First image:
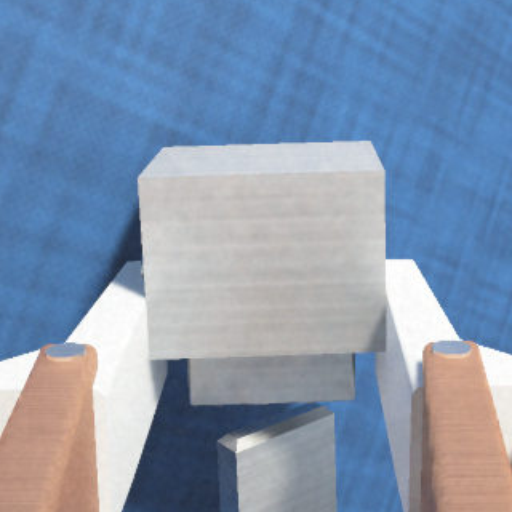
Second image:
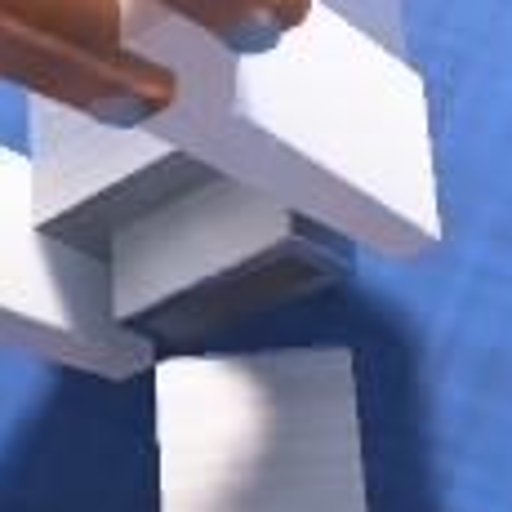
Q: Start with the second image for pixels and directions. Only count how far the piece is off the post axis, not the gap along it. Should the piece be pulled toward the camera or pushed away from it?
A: pushed
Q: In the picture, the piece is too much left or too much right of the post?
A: Too much left
